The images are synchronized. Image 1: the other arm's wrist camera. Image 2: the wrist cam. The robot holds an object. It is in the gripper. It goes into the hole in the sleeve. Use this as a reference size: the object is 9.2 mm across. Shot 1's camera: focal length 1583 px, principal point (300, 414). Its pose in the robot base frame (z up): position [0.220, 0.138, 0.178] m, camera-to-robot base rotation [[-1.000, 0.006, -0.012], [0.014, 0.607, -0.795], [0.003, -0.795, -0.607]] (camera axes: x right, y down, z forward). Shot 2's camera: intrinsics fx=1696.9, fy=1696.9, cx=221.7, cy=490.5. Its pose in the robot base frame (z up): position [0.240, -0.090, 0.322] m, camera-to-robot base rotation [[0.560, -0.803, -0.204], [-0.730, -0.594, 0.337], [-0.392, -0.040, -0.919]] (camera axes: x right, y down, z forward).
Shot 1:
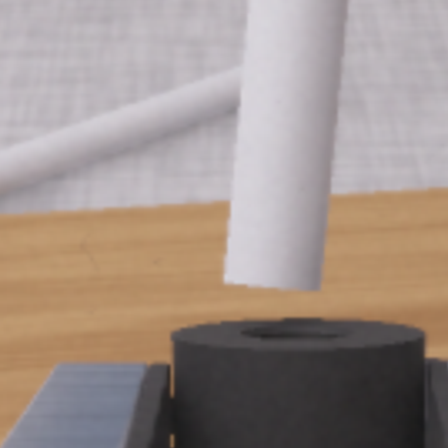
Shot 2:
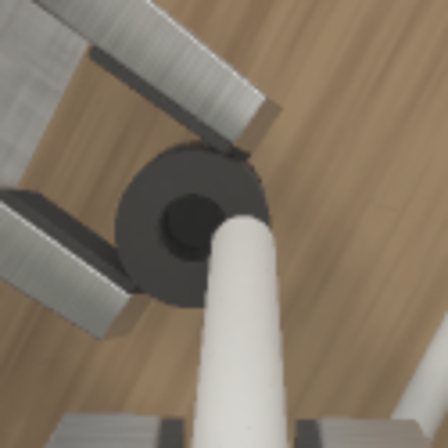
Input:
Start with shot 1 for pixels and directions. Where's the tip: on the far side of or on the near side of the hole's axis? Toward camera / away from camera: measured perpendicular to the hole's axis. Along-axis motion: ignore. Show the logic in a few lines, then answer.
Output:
Tip at (272, 286), hole at (298, 332)
Gap along the axis ≈ 3.5 mm
Pushed straight in, it lands at (272, 323)
Its miss has a component of 9.4 px to the far side
Scale that way ≈ 1.28 px/mm
Offset = 9.4 / 1.28 = 7.3 mm
So: Far side
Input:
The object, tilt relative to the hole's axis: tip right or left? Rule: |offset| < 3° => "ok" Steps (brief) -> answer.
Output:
Tip at (272, 286)
20 mm back along its center line: (292, 71)
If it were straight, that would be at (271, 69)
The difference has a component of 21.4 px right
At about 10.78 px/mm, that's 21.4 / 10.78 = 2.0 mm
Its rear end leans asin(2.0 / 20) = 6° that way, so its tip points left
So: Left
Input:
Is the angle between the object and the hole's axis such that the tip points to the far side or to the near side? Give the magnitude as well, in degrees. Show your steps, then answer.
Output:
If it were straight, the object would be seen about 85° from end-on
It's seen about 88° from end-on
Its rear end leans 88 - 85 = 3° to the far side, so its tip points to the near side
So: Near side, 3°
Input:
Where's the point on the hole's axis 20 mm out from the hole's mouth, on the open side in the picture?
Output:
(297, 107)
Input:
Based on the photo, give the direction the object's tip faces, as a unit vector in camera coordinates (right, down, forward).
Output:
[-0.10, 0.99, 0.11]
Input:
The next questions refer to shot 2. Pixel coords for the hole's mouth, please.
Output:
(192, 230)
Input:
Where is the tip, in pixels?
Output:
(243, 248)
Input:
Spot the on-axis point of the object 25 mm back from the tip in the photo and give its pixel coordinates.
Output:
(242, 289)
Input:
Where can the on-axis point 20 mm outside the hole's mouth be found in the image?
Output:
(188, 244)
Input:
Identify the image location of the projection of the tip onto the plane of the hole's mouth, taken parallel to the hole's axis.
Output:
(243, 245)
